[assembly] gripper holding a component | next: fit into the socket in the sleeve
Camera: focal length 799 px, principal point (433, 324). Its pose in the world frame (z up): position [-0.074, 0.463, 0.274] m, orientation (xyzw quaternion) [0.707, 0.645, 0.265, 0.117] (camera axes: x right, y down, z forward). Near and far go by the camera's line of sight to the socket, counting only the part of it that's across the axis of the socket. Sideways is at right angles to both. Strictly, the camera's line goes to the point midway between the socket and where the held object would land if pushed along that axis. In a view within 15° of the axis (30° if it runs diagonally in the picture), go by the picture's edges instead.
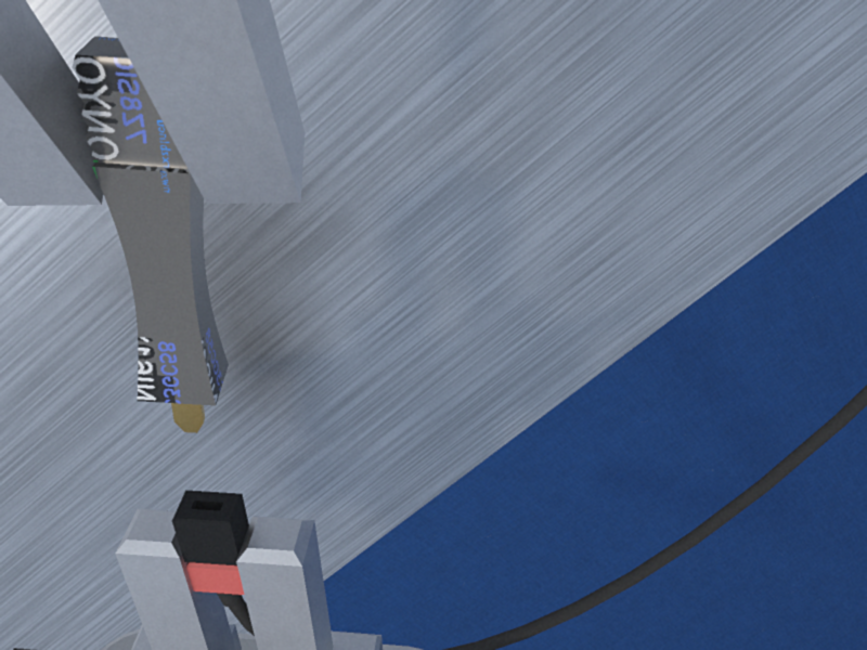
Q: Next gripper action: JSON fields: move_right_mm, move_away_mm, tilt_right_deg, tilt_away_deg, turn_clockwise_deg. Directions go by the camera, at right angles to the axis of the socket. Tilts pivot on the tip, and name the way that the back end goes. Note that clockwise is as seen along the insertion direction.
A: {"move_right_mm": -0.6, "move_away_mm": -1.0, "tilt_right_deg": -4, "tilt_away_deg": 3, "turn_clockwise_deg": 5}
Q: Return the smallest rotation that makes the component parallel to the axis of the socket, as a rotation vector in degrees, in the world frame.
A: [0, -2, 5]
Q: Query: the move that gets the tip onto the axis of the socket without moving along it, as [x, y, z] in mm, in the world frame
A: [0.1, -0.4, 1.1]
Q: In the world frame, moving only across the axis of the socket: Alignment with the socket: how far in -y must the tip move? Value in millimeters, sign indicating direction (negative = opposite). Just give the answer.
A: 0.4
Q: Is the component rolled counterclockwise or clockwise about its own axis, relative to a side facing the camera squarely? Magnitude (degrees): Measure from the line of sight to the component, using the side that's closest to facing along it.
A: 19° clockwise
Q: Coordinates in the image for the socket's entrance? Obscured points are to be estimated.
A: (207, 505)
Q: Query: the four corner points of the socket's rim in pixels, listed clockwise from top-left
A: (194, 500), (223, 502), (220, 510), (190, 509)
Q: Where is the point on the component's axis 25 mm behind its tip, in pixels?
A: (176, 322)
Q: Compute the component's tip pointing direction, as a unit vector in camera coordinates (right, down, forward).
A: [-0.08, 0.79, 0.60]
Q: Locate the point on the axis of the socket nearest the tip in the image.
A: (188, 436)
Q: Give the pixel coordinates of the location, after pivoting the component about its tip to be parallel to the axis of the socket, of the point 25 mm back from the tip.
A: (162, 320)
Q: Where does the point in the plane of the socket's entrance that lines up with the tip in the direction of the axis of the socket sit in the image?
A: (209, 500)
